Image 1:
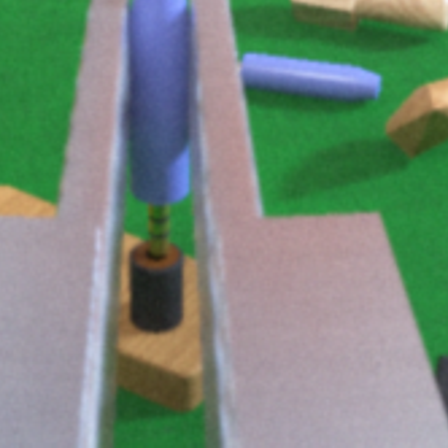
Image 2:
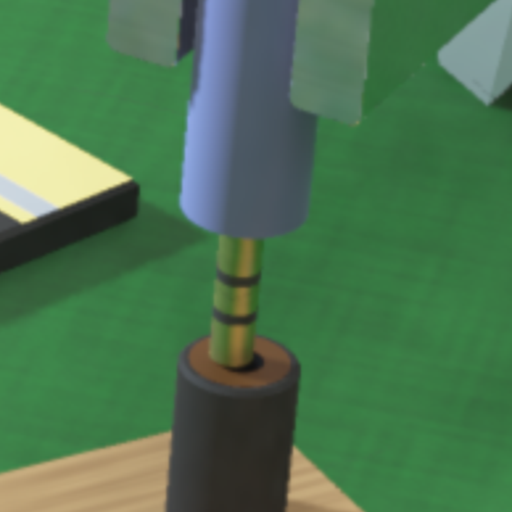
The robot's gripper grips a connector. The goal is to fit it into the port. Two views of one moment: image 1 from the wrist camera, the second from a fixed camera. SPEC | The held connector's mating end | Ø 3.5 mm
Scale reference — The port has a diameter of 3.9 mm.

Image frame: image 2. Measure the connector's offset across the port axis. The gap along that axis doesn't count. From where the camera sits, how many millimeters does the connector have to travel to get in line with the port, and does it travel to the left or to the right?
0.7 mm, to the right

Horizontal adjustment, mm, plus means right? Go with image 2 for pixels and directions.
0.7 mm
